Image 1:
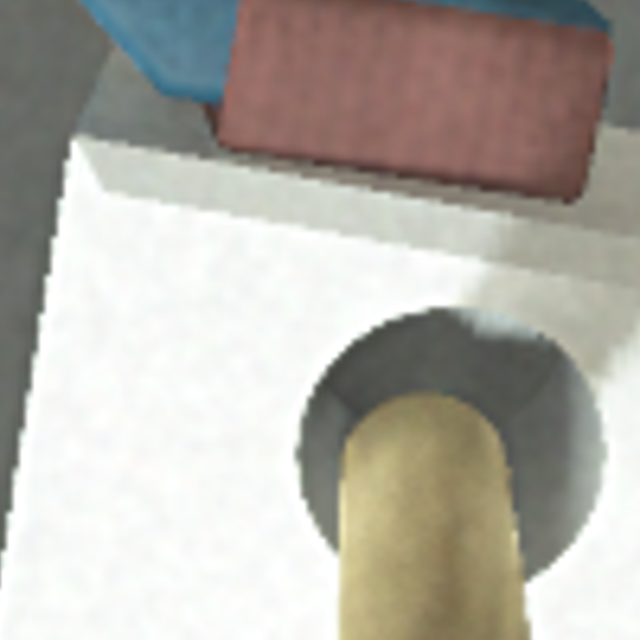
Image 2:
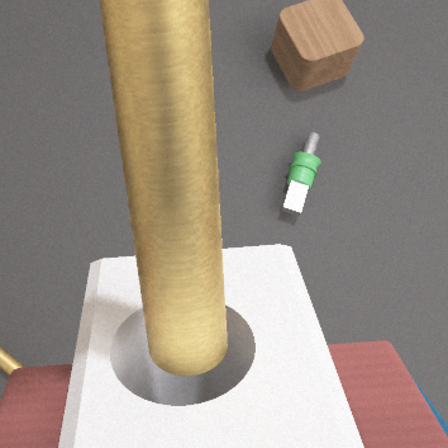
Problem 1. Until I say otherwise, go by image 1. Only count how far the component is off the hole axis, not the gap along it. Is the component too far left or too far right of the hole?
left
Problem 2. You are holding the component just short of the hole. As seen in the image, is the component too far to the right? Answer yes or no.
No
